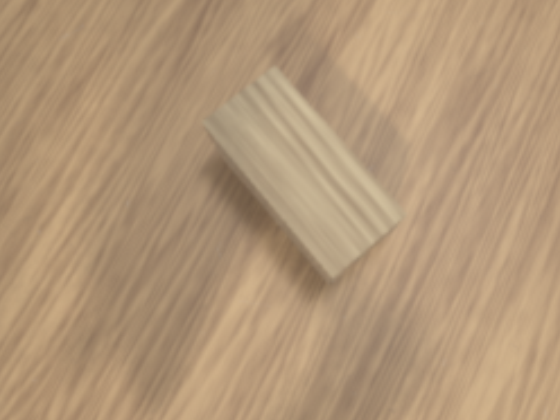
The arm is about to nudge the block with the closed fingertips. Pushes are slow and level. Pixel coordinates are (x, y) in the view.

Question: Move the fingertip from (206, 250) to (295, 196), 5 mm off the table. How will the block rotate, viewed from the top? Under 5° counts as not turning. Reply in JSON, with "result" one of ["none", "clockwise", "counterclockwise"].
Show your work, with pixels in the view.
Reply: In the view, it goes mostly right.
The center of mass is at (303, 181). Projected to the push's height, it's at (304, 190).
The push's line passes through the center of mass.
Pushing right, through the center of mass, slides it with almost no turn.
Answer: {"result": "none"}
